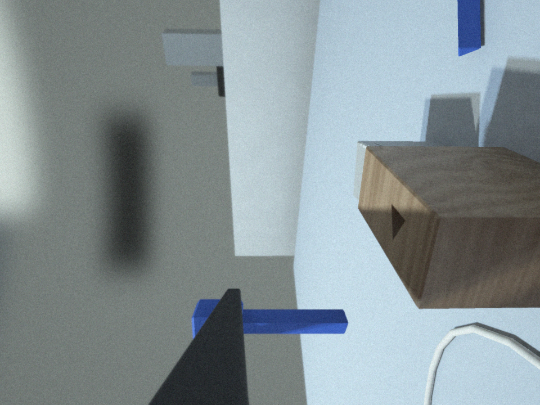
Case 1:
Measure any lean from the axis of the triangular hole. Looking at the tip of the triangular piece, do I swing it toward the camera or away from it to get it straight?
Away

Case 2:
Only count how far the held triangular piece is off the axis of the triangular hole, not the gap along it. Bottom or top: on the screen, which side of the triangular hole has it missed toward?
bottom

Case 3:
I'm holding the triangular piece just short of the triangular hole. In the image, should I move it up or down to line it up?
up

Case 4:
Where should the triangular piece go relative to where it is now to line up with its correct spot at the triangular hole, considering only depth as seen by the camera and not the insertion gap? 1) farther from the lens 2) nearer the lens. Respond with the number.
2

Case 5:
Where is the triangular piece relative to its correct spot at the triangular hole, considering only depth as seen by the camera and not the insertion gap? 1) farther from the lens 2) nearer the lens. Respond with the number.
1
